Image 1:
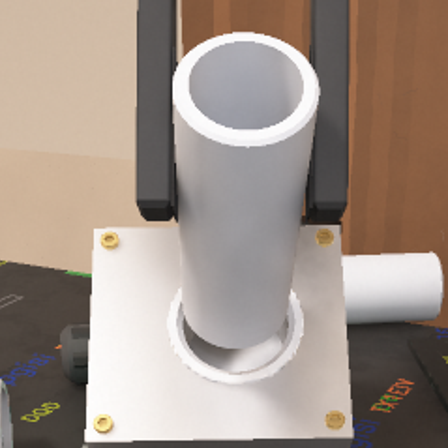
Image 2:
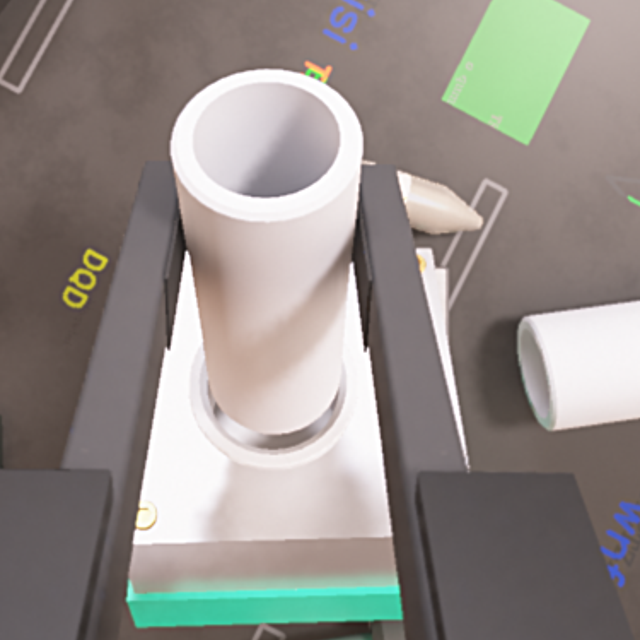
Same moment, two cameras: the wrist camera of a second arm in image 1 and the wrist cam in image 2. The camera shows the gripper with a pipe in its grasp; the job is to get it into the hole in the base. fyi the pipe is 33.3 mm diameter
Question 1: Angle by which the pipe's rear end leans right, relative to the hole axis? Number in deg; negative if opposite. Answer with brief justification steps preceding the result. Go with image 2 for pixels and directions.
Tip at (274, 365)
50 mm back along its center line: (270, 260)
If it were straight, that would be at (277, 251)
The difference has a component of 6.7 px left
At about 4.79 px/mm, that's 6.7 / 4.79 = 1.4 mm
Its rear end leans asin(1.4 / 50) = 2° that way, so its tip points right
=> -2
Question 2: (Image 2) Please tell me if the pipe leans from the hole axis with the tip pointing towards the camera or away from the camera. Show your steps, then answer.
If it were straight, the pipe would be seen about 27° from end-on
It's seen about 24° from end-on
Its rear end leans 27 - 24 = 3° towards the camera, so its tip points away from the camera
=> Away
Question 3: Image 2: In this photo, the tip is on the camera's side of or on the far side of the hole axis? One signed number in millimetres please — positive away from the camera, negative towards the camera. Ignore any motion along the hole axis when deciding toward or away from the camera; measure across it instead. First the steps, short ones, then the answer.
Image 2: tip at (274, 365), hole at (273, 379)
Image 1: tip at (235, 302), hole at (235, 321)
Let g be the gap along the axis, d the offset away from image 2's camera, and s the offset to the right in image 2
s ≈ 0.1 mm
In image 2 it looks 3.1 mm out along the axis: 0.44 g + 0.9 d = 3.1
In image 1 it looks 5.8 mm out along the axis: 0.48 g - 0.88 d + 0.03 s = 5.8
Solving: g = 9.7 mm, d = -1.3 mm
=> -1.3
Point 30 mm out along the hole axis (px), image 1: (235, 271)
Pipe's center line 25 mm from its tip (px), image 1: (237, 255)
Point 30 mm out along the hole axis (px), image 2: (275, 319)
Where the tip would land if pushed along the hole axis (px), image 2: (273, 383)
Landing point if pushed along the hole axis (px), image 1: (235, 317)
